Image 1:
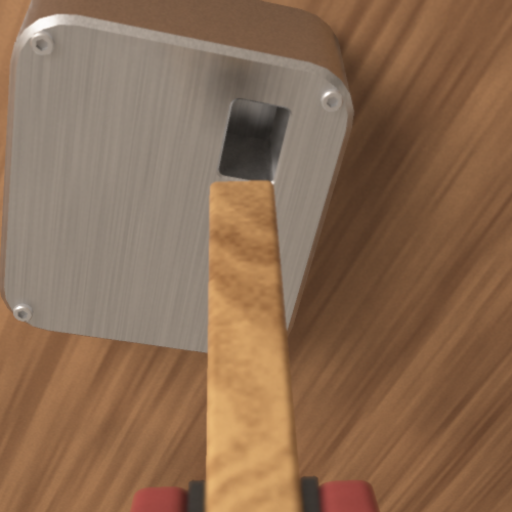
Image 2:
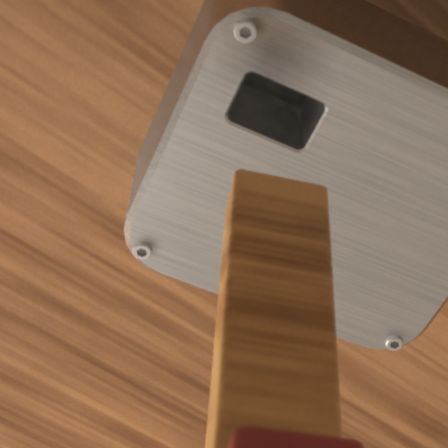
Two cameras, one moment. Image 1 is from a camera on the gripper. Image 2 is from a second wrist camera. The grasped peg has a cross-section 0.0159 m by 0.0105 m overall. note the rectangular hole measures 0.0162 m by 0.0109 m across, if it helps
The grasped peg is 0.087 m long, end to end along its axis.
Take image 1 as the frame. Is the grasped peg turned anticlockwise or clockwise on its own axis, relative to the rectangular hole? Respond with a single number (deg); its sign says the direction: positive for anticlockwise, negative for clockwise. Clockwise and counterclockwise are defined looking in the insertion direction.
13

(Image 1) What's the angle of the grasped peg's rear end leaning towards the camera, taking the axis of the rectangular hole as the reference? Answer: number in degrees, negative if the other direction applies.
1

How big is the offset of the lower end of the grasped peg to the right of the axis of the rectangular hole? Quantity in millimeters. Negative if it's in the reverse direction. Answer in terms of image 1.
-2.5

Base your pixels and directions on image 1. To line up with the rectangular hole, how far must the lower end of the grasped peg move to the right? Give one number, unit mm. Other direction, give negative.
2.5
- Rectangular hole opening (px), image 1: (253, 143)
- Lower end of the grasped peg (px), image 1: (243, 223)
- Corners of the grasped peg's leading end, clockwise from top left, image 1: (209, 181), (273, 180), (274, 261), (213, 263)
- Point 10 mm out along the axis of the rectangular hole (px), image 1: (255, 170)
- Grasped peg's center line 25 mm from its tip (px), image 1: (246, 311)
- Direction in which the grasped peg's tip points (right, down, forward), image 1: [-0.06, -0.64, 0.76]
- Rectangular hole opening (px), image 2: (276, 113)
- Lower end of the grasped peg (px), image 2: (275, 203)
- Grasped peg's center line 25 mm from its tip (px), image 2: (274, 294)
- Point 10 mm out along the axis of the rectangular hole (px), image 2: (276, 140)
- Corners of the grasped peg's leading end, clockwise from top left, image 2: (235, 167), (329, 186), (314, 238), (223, 220)
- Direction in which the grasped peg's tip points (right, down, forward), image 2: [-0.02, -0.66, 0.75]
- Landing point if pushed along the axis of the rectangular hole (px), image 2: (274, 125)
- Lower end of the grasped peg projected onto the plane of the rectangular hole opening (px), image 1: (240, 145)

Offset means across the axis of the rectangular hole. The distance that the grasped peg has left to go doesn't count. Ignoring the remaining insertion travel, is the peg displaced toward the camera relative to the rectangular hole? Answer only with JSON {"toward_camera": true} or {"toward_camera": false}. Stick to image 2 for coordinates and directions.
{"toward_camera": false}
